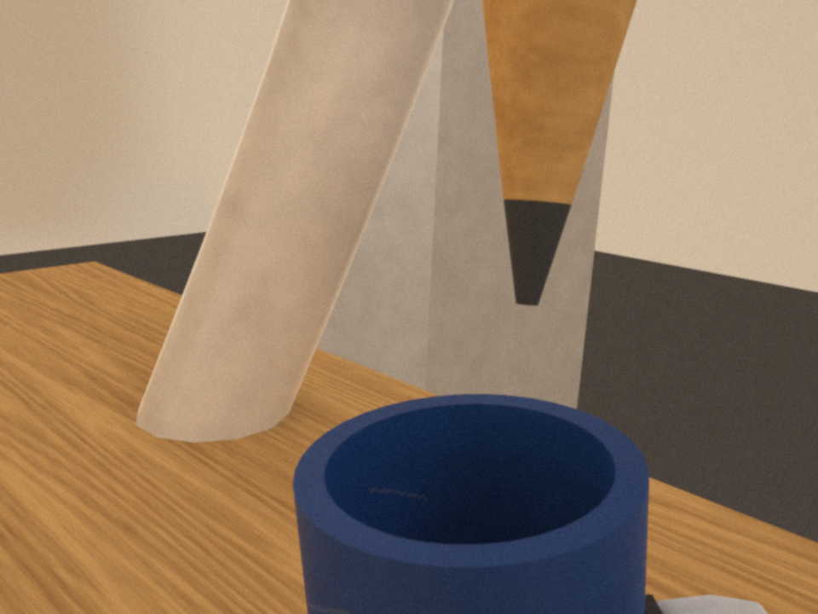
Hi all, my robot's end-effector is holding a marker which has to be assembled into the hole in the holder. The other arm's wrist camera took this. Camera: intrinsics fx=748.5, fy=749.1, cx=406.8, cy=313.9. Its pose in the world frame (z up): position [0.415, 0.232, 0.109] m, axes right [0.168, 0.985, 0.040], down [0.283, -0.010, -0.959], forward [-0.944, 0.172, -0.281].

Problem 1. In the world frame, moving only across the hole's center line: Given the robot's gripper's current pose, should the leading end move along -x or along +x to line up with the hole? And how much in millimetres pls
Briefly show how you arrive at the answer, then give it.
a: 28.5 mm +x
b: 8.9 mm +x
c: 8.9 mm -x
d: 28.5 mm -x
Move right ≈ -4.7 mm, along [0.27, 0.96, 0.10]
Move to the far side ≈ -10.6 mm, along [-0.96, 0.27, 0.01]
x: -4.7 × 0.27 + -10.6 × -0.96 = 8.9 mm
=> b

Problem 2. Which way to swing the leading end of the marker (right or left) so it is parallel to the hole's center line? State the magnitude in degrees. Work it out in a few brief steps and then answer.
Leading end at [526, 304]
10 mm back along its center line: [539, 177]
If it were straight, that would be at [525, 177]
The difference has a component of 16.1 px right
At about 13.19 px/mm, that's 16.1 / 13.19 = 1.2 mm
Its tail end leans asin(1.2 / 10) = 7° that way, so its leading end points left
=> 7° right

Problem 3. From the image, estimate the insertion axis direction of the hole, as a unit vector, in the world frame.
[0.01, 0.10, -1.00]

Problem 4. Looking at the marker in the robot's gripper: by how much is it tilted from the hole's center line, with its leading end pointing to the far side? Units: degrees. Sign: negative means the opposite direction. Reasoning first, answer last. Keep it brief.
If it were straight, the marker would be seen about 74° from end-on
It's seen about 85° from end-on
Its tail end leans 85 - 74 = 11° to the far side, so its leading end points to the near side
=> -11

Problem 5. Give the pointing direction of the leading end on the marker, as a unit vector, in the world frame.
[0.16, -0.07, -0.98]

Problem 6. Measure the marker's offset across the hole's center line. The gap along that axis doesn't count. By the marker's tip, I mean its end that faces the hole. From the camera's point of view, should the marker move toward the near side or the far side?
Toward the near side.

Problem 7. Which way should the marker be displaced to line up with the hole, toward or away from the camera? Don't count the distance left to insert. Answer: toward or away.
toward

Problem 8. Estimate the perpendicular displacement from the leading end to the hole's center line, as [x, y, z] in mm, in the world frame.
[8.9, -7.4, -0.6]

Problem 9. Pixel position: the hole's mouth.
[467, 461]

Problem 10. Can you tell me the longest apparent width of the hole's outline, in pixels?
291

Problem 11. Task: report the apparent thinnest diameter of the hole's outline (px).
140

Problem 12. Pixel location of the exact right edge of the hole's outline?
[613, 461]

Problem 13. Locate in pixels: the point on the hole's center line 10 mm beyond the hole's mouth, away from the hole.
[461, 325]

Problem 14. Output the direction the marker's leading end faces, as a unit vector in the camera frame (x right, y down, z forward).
[-0.08, 0.99, 0.11]

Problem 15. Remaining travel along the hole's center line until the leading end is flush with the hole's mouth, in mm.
8.3 mm
